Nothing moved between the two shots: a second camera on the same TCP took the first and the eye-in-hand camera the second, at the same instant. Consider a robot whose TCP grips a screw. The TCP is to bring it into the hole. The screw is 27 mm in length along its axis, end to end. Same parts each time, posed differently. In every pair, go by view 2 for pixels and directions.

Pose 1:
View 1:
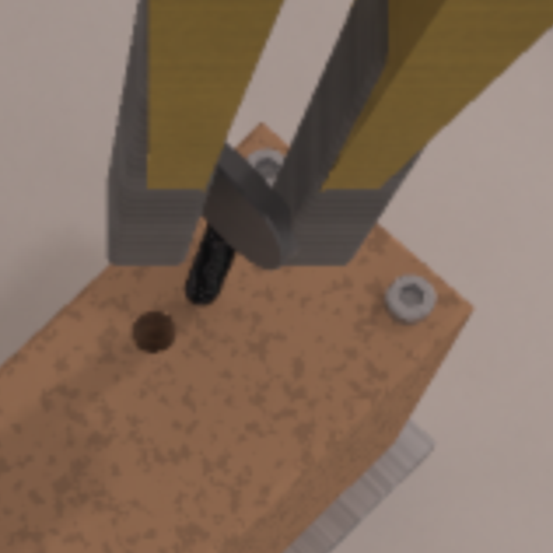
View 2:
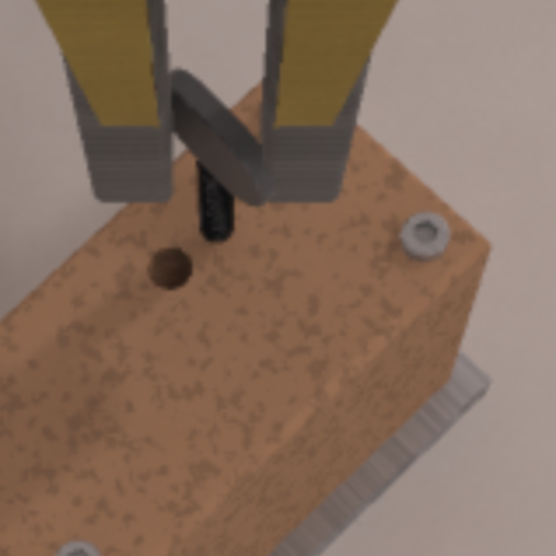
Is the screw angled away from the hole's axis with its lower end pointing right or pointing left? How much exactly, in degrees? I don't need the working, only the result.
1.2 deg left
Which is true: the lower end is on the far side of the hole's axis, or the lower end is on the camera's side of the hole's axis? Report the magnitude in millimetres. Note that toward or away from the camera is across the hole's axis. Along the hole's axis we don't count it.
3 mm to the far side
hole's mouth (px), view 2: [170, 268]
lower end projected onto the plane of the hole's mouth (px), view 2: [217, 236]

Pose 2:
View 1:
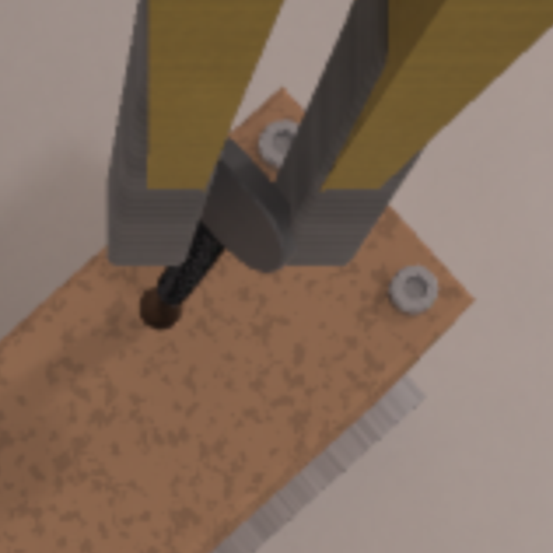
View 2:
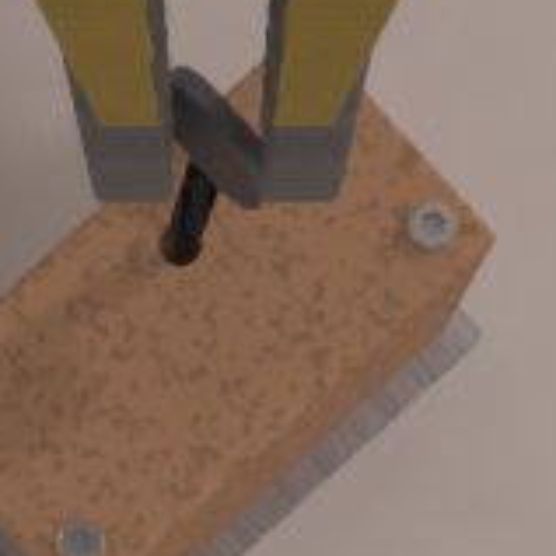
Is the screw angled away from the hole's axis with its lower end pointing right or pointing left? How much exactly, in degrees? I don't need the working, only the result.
8.2 deg left
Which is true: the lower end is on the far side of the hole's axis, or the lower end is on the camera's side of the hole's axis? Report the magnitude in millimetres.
1 mm to the far side
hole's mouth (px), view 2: [180, 244]
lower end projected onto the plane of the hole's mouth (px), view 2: [188, 238]
